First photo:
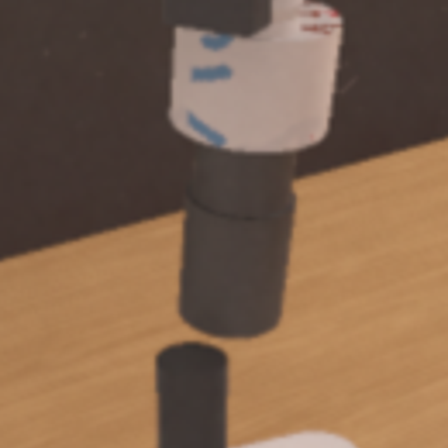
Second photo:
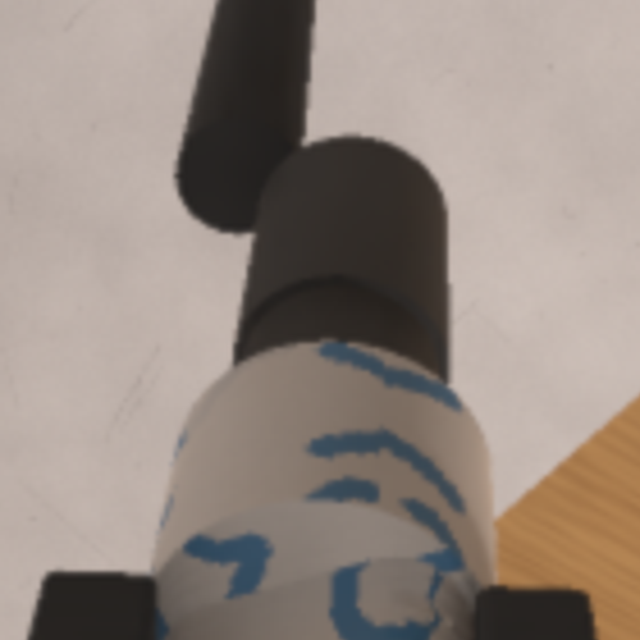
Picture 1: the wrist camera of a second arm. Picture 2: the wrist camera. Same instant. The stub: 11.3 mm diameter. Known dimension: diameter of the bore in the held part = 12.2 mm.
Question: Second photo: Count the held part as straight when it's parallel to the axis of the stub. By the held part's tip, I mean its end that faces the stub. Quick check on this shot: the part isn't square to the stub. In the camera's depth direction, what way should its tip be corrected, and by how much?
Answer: Away from the camera, 5°

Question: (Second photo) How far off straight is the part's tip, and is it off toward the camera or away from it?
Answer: 5°, toward the camera

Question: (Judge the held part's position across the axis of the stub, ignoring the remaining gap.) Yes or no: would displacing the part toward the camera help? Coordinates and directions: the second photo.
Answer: Yes

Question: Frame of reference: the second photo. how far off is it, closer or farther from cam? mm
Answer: farther, 1.2 mm

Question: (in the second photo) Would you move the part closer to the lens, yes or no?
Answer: Yes

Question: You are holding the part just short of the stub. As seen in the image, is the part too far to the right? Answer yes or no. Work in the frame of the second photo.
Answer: Yes

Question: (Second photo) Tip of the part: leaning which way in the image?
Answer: Right

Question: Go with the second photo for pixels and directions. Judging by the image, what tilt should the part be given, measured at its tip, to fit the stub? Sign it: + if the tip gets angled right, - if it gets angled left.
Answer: -2°
